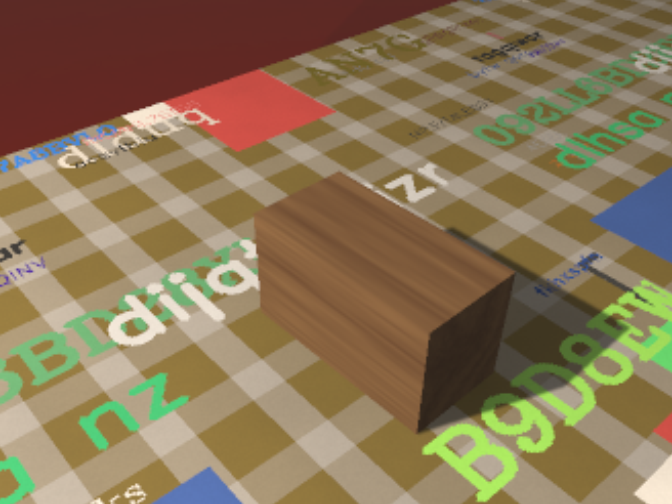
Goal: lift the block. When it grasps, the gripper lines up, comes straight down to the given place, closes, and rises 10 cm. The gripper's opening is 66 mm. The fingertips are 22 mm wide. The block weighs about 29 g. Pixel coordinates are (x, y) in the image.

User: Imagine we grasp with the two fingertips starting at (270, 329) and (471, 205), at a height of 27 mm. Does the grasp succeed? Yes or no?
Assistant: Yes
